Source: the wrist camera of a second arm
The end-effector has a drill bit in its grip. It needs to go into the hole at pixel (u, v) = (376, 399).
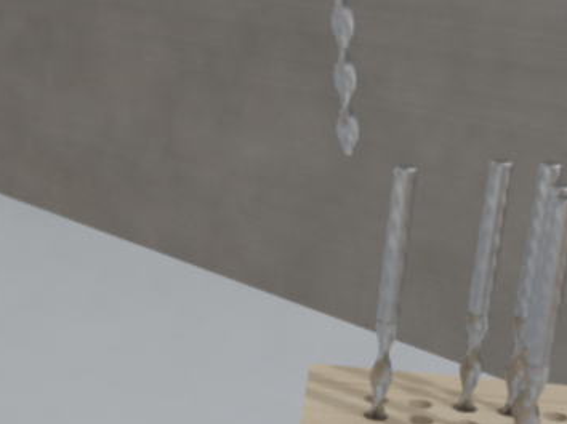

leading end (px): [348, 151]
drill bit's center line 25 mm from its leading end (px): [342, 15]
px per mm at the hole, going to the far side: 2.0
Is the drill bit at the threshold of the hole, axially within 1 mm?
no
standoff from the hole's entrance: 0.046 m
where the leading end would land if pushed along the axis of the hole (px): [324, 382]
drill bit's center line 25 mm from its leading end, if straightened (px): [363, 11]
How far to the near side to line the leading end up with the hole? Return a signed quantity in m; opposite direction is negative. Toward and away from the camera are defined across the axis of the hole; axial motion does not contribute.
0.006
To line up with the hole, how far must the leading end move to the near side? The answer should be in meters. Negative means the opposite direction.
0.006
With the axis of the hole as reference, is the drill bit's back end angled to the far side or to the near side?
near side
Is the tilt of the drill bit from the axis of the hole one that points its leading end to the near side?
no
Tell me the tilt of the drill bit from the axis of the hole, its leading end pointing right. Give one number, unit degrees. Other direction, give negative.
8
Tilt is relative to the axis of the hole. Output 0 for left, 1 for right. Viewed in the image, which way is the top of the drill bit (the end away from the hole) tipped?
0
